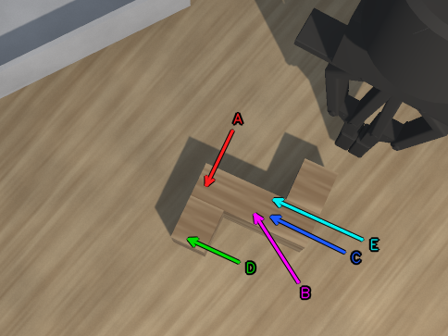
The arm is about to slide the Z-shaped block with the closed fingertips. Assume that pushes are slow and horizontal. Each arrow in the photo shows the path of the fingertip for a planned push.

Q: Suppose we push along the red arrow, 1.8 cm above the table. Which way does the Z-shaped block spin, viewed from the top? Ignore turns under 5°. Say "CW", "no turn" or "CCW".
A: CCW
